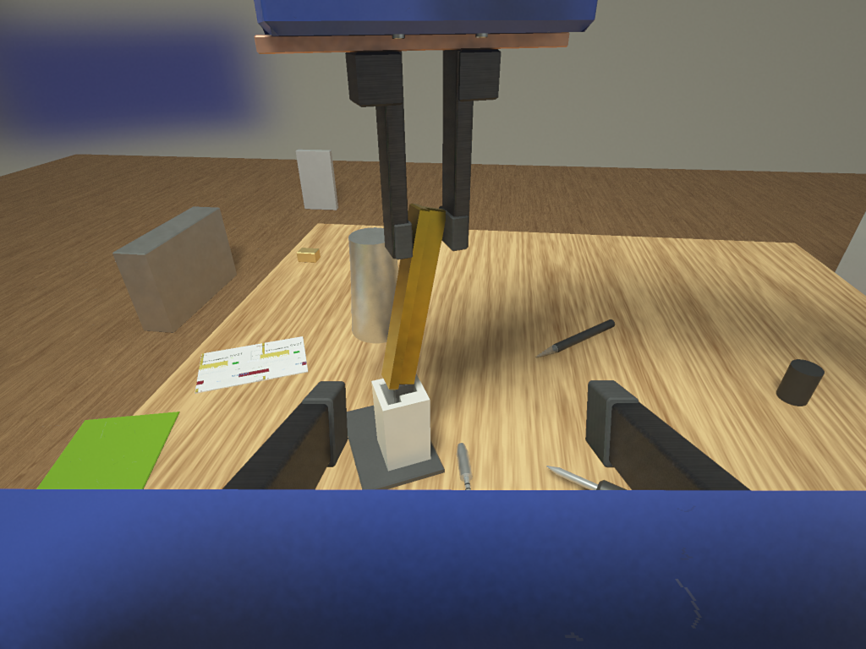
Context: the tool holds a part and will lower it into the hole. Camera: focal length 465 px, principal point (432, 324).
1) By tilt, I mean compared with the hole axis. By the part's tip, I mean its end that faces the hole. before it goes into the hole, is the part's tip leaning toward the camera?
yes
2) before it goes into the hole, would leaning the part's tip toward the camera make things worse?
yes
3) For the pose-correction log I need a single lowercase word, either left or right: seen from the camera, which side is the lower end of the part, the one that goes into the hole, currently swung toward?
left
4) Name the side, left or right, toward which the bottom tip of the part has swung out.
left
